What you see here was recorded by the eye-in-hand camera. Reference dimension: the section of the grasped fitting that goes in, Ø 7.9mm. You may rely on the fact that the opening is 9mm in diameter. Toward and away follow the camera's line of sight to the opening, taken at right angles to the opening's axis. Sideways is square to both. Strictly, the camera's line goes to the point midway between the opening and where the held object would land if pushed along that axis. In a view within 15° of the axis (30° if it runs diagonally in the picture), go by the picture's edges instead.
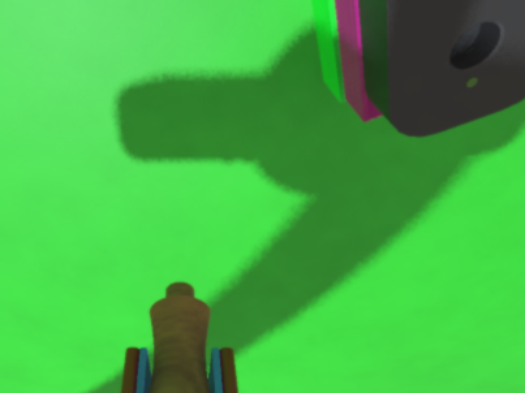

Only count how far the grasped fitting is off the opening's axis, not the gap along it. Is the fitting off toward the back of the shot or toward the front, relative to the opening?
Toward the back
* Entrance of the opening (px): (476, 47)
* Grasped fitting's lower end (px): (180, 290)
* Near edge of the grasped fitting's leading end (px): (171, 282)
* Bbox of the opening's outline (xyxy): [451, 22, 501, 70]
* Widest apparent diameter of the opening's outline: 61 px
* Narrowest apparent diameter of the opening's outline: 33 px
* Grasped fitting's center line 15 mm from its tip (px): (179, 340)
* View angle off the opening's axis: 39°
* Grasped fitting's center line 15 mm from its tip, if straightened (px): (179, 340)
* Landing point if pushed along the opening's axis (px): (180, 221)
